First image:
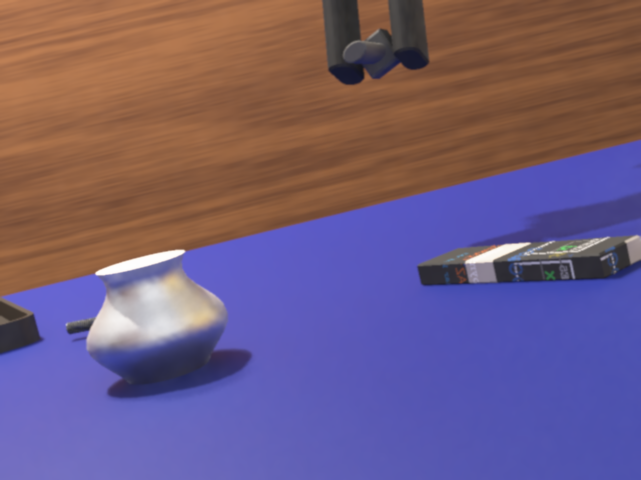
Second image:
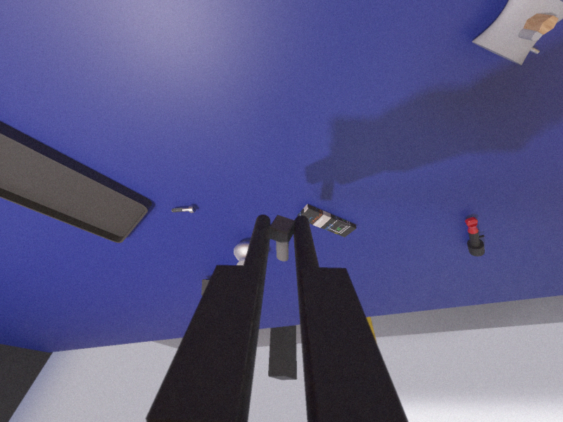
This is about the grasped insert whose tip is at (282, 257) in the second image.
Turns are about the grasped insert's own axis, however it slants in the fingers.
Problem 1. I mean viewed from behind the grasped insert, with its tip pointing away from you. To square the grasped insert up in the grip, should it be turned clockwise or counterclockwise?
counterclockwise
